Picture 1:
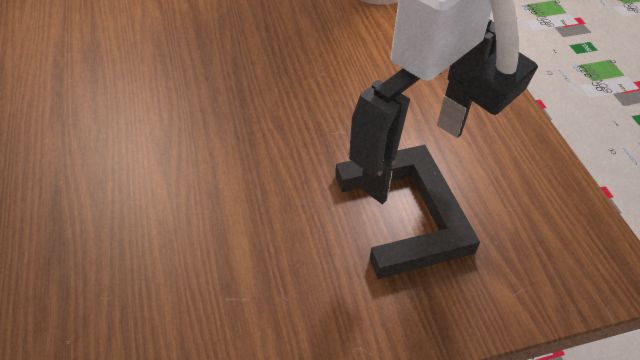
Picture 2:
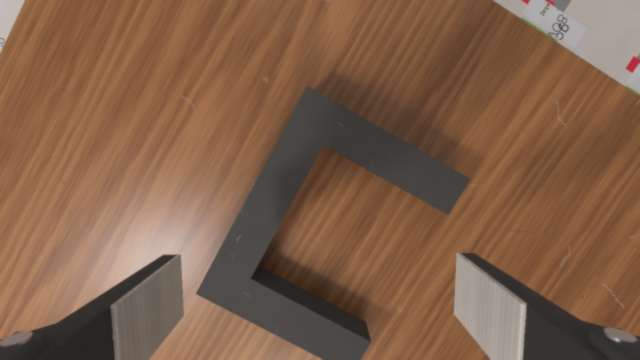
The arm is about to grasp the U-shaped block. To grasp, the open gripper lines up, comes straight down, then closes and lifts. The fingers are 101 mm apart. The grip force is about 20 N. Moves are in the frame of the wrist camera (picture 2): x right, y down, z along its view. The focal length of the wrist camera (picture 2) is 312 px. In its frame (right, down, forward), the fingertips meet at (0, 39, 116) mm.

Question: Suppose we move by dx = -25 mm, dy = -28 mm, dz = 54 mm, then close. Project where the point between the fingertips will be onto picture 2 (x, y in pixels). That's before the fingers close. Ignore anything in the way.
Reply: (273, 199)

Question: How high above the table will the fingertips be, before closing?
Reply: 14 mm

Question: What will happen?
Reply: It's held firmly, and lifts cleanly.

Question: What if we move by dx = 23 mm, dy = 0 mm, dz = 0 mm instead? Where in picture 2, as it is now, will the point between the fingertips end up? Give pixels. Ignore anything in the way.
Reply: (380, 284)

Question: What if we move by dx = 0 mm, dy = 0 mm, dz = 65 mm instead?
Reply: (319, 246)

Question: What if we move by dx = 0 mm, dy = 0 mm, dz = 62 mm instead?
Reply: (319, 248)

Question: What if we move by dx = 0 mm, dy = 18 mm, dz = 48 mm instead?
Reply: (319, 287)
